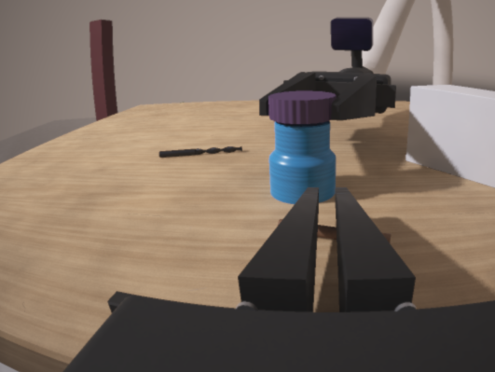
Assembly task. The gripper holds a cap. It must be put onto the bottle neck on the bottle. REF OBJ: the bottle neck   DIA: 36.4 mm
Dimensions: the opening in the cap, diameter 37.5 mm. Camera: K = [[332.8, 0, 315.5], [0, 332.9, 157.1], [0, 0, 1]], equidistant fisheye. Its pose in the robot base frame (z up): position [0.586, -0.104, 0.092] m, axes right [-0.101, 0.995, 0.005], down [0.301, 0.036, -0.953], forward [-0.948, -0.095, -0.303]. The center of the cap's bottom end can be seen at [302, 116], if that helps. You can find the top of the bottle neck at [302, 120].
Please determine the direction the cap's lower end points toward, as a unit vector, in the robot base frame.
[-0.02, 0.01, -1.00]

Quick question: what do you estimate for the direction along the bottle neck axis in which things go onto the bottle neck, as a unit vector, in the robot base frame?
[0.00, 0.00, -1.00]

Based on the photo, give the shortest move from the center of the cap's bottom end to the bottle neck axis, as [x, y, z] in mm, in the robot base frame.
[0.1, -0.1, 0.0]

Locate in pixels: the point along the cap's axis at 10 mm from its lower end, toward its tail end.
[302, 101]

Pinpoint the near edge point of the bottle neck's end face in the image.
[302, 126]

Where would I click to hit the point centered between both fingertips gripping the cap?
[297, 109]

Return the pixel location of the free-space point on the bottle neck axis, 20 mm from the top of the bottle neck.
[302, 90]

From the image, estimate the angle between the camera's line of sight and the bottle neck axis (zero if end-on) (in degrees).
79

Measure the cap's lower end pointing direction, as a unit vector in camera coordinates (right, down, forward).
[0.01, 0.95, 0.32]

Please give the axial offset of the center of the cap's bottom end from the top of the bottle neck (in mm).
2.7

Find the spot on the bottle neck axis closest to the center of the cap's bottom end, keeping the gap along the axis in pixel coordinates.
[302, 116]

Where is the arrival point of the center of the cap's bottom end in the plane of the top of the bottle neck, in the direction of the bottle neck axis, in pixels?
[302, 120]
